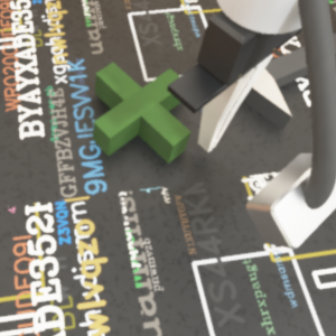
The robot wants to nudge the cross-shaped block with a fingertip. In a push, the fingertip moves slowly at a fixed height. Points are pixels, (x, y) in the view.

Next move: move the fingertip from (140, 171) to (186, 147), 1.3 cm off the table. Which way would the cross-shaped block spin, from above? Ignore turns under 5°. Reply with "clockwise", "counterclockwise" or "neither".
counterclockwise
